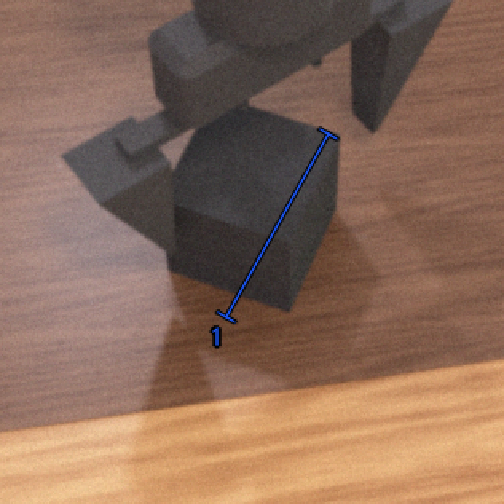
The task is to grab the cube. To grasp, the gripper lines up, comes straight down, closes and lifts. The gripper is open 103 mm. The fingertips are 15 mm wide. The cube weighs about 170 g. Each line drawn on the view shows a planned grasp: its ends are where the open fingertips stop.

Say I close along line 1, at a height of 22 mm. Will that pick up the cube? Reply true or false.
true
